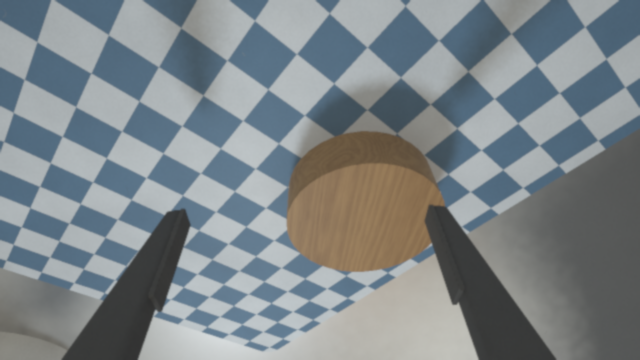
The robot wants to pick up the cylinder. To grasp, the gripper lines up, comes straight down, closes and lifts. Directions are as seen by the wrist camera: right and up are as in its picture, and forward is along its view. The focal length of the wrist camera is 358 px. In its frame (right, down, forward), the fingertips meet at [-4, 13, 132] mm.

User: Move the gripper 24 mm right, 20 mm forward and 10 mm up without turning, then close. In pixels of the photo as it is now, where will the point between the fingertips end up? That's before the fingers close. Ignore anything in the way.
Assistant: [367, 186]

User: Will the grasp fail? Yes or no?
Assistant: No

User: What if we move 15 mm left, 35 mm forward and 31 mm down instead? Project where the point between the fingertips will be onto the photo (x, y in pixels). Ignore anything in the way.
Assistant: [278, 273]

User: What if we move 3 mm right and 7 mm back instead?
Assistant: [315, 216]
